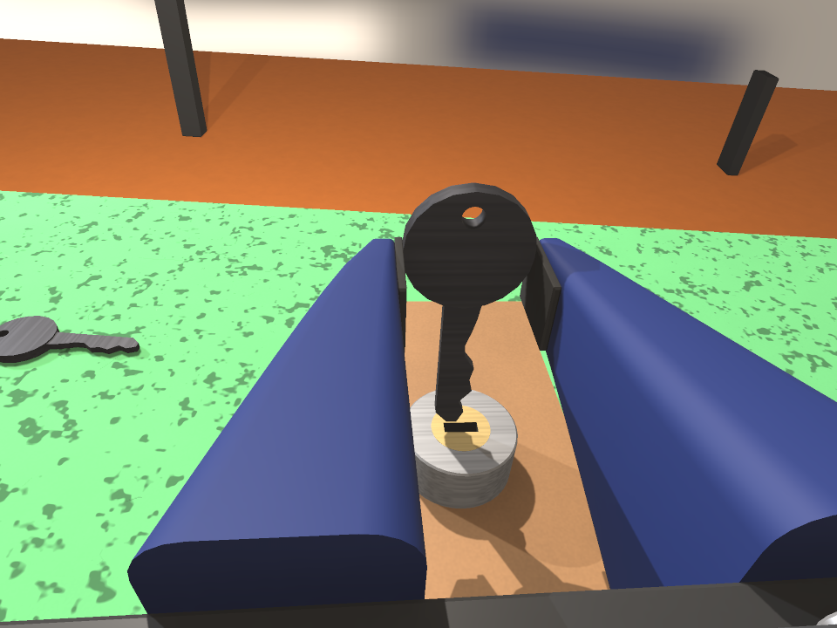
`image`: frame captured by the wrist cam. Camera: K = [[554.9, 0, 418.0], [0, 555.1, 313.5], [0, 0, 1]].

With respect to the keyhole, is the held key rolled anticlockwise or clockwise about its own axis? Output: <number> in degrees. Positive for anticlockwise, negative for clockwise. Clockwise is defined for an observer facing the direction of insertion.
0
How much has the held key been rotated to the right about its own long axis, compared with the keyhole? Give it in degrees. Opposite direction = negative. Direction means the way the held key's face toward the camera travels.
0
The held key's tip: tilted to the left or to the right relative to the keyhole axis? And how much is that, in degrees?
right, 1 degree
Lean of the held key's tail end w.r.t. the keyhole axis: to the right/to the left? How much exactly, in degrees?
left, 1 degree
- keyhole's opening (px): x=460, y=427
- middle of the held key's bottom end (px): x=450, y=417
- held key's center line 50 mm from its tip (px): x=472, y=210
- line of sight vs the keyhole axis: 42 degrees
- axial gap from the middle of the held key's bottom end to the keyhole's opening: 3.0 mm
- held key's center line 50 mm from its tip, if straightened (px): x=478, y=210
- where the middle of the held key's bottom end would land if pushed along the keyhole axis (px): x=449, y=426
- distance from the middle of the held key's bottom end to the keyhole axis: 2.5 mm
